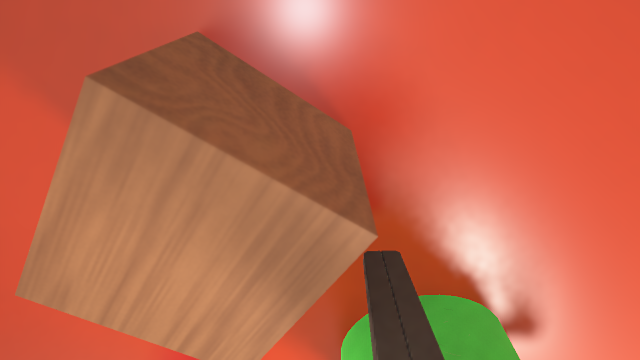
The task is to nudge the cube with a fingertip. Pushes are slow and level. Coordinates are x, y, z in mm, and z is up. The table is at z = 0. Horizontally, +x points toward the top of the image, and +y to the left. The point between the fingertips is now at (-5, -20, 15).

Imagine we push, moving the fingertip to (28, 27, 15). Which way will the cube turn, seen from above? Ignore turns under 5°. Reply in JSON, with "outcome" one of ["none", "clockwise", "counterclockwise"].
{"outcome": "none"}
